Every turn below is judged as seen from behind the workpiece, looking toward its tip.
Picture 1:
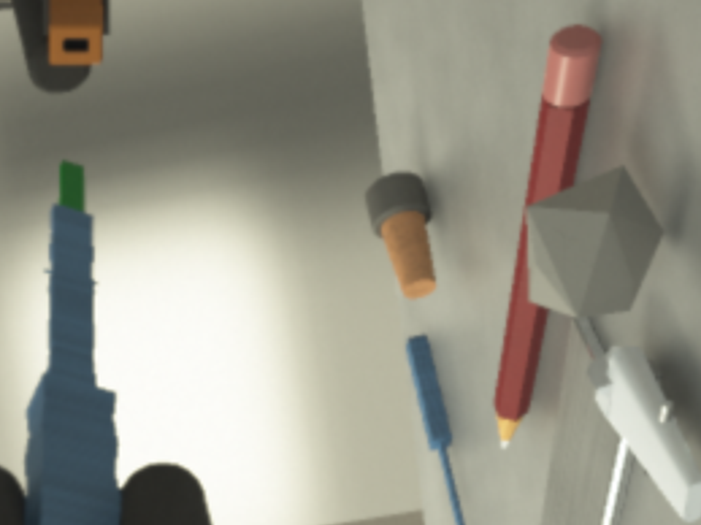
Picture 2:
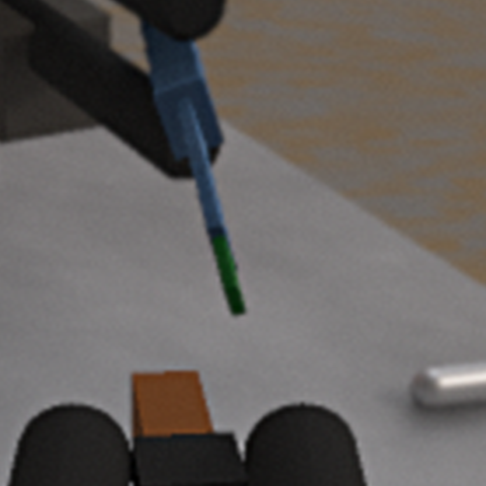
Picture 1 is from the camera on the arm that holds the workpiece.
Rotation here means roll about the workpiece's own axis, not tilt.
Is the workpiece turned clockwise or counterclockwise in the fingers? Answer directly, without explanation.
Clockwise

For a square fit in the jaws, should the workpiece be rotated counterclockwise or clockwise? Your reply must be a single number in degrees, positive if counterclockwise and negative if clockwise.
20

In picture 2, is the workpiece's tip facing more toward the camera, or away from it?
Toward
